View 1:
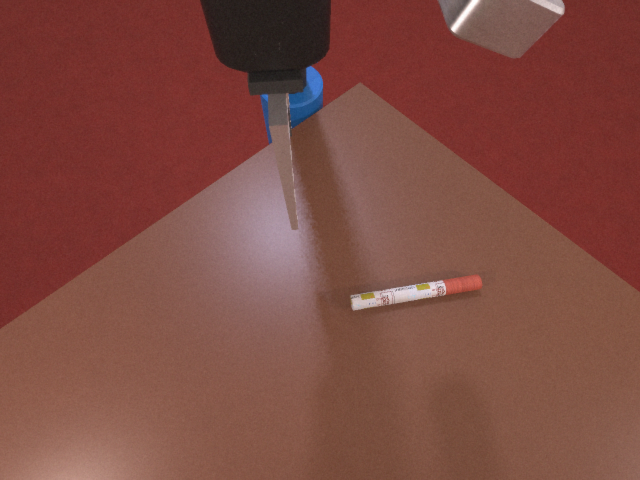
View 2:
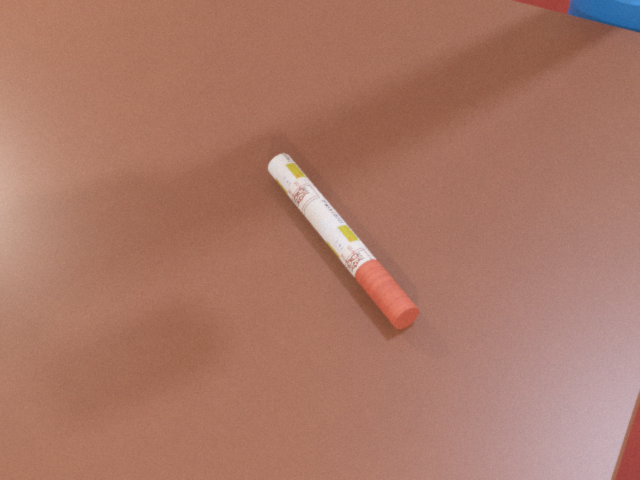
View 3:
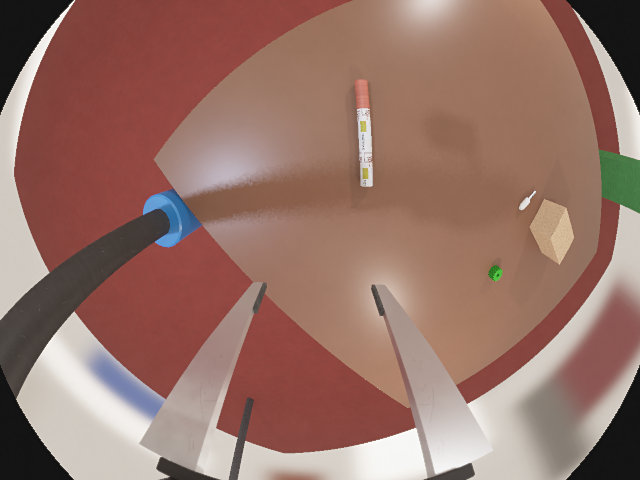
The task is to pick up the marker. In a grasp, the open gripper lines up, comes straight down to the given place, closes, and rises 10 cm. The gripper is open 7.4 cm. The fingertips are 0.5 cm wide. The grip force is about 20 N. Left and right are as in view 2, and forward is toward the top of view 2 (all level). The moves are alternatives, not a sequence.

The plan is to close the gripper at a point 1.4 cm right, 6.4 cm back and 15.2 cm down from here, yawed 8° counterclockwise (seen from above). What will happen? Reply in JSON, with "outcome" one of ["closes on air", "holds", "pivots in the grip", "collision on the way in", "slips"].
{"outcome": "collision on the way in"}

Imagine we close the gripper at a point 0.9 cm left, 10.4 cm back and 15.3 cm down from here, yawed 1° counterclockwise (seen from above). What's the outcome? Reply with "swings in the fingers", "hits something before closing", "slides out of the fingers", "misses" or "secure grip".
secure grip
